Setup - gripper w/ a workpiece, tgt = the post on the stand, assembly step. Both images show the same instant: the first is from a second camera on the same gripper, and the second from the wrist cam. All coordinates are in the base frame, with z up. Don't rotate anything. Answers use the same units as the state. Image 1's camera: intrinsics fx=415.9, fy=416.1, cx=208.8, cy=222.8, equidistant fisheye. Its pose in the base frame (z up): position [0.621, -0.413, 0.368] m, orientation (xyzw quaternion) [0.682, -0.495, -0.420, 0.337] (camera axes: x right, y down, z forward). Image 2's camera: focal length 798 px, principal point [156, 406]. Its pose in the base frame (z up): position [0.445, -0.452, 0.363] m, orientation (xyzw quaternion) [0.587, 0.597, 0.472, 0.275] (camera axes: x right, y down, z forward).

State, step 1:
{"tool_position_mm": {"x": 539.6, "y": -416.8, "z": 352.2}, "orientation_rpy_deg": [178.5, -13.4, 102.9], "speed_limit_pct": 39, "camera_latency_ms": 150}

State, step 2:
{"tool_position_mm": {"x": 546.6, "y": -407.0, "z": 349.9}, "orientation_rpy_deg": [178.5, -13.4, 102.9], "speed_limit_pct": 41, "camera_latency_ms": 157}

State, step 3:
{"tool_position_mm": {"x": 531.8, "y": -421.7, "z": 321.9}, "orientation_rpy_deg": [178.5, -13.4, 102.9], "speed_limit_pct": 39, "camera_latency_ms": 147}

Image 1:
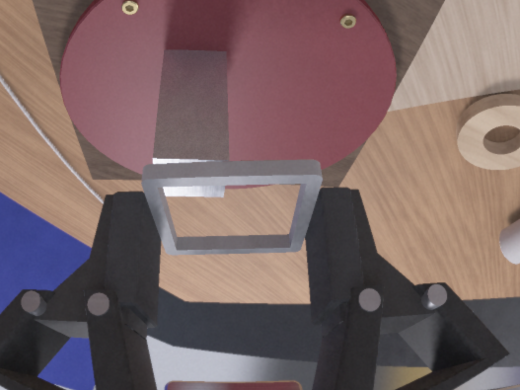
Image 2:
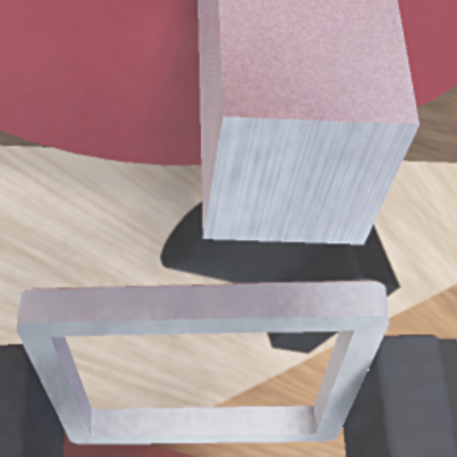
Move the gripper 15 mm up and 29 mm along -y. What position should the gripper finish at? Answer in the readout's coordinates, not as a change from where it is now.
{"x": 531.8, "y": -450.7, "z": 336.9}
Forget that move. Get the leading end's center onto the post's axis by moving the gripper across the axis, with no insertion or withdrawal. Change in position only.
{"x": -15.2, "y": 8.7, "z": 2.5}
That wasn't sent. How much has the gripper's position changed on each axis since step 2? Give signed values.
{"x": -14.8, "y": -14.7, "z": -28.0}
